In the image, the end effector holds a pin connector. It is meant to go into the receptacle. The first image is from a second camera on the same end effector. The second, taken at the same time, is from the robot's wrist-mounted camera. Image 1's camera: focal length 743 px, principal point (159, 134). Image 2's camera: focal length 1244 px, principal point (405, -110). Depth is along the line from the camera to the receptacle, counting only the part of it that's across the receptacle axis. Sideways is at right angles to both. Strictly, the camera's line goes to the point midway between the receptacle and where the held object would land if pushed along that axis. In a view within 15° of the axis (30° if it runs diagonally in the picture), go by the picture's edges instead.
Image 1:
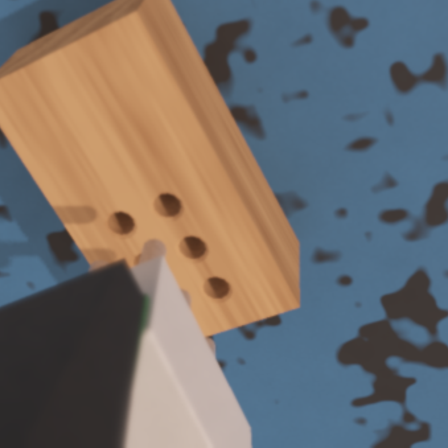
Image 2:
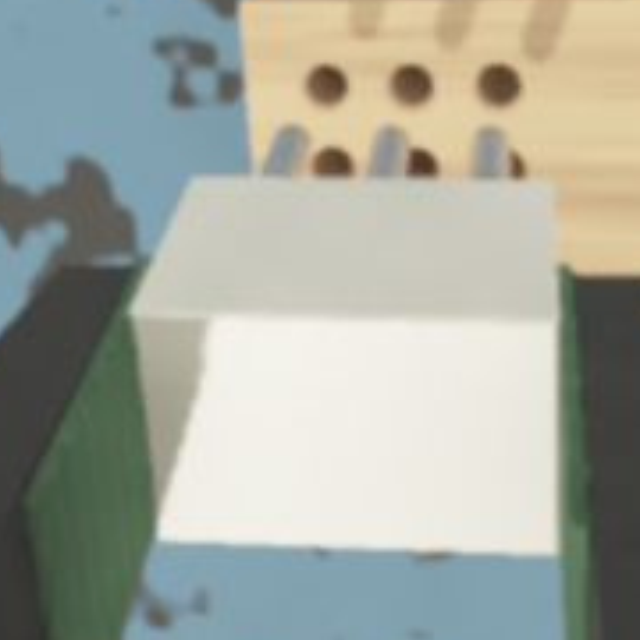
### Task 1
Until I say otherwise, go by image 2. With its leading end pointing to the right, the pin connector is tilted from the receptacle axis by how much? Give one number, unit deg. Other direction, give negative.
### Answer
-8

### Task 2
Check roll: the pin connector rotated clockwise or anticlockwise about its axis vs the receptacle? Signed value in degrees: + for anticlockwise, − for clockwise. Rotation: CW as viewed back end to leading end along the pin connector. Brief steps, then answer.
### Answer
Across its leading end, its midline runs from (282, 183) to (504, 186)
Matched to the receptacle, that would run from (283, 187) to (504, 182)
So it's rolled about 2° clockwise
=> -2

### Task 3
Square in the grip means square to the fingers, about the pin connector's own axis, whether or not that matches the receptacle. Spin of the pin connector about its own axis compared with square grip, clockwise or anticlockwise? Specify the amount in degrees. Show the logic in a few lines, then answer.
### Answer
Across its leading end, its midline runs from (282, 183) to (504, 186)
Square in the fingers, that would run from (282, 183) to (504, 186)
So it's rolled about 0°
=> 0°

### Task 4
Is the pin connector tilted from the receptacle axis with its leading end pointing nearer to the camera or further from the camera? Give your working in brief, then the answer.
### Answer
If it were straight, the pin connector would be seen about 26° from end-on
It's seen about 31° from end-on
Its back end leans 31 - 26 = 5° further from the camera, so its leading end points nearer to the camera
=> nearer
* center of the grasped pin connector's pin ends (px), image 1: (153, 309)
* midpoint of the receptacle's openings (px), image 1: (168, 257)
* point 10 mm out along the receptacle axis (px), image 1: (158, 299)
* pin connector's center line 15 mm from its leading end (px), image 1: (141, 376)
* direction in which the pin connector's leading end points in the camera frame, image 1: [0.08, -0.30, 0.95]
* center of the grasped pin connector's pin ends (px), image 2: (392, 184)
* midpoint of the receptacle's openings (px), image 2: (413, 128)
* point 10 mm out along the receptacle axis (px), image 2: (392, 170)
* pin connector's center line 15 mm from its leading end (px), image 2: (373, 297)
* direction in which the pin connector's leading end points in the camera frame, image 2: [0.08, -0.30, 0.95]
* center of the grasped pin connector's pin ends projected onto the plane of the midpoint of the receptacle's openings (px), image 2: (419, 128)
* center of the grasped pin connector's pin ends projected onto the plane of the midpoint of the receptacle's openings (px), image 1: (167, 254)

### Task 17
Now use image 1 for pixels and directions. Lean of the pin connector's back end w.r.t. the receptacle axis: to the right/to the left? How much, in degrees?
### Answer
3° right

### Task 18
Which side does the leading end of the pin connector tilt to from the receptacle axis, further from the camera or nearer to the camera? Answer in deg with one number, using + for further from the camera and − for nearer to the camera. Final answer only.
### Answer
9

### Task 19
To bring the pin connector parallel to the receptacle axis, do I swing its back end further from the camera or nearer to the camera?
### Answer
further
